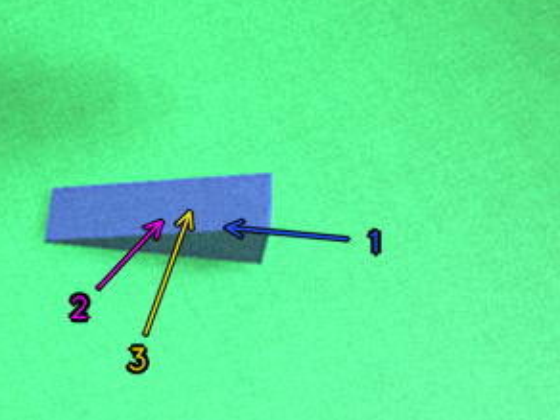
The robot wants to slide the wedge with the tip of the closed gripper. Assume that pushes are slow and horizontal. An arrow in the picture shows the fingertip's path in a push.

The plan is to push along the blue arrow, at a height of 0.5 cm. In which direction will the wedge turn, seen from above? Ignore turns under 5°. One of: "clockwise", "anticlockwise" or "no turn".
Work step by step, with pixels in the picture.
The push goes from (347, 239) to (226, 227).
In the picture, it goes mostly left.
The center of mass is at (186, 217). Projected to the push's height, it's at (185, 224).
The push's line passes through the center of mass.
Pushing left, through the center of mass, slides it with almost no turn.
Answer: no turn
